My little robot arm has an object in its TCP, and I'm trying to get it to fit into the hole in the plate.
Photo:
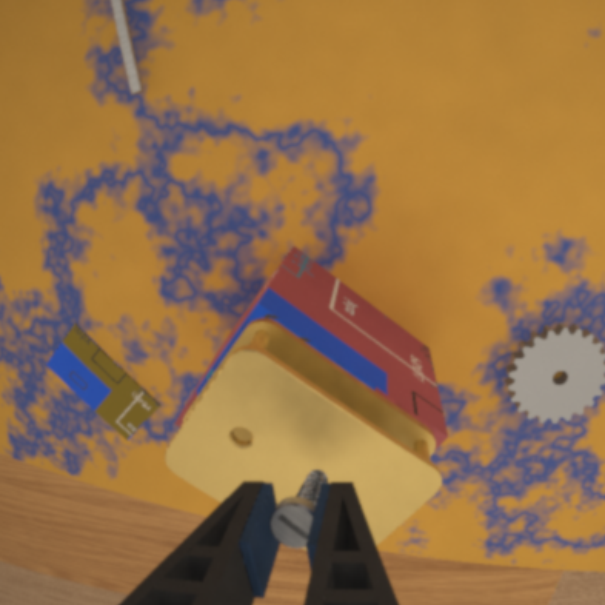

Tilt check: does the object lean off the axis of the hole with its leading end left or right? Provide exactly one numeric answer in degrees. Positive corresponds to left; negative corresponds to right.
-9
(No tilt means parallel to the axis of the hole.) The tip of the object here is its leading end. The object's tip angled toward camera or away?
away
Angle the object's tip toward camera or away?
toward
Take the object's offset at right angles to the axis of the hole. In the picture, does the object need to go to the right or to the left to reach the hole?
It needs to go to the left.
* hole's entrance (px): [241, 438]
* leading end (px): [317, 479]
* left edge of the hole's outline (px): [230, 435]
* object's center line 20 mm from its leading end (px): [303, 506]
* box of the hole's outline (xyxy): [230, 428, 252, 447]
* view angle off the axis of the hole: 37°
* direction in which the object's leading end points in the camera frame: [-0.01, -0.07, 1.00]
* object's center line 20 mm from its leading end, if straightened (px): [311, 529]
